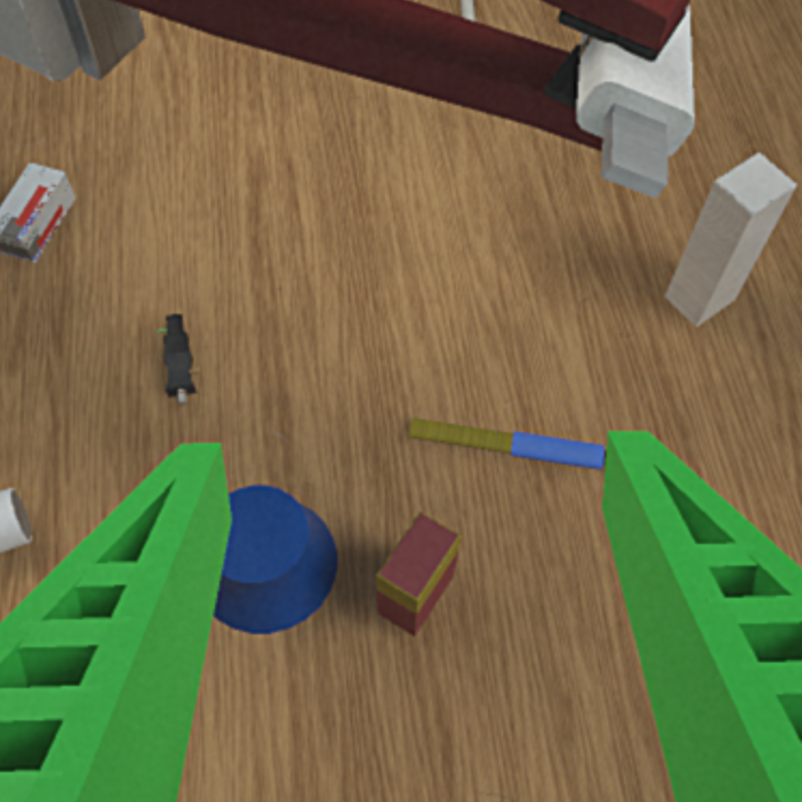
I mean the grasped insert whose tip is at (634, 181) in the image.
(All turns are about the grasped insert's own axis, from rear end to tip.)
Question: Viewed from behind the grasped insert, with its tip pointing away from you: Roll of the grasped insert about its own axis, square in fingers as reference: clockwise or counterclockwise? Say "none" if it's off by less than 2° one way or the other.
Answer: counterclockwise

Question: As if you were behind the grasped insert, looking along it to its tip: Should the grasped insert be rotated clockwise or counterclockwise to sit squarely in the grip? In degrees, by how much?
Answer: clockwise, 17.2°
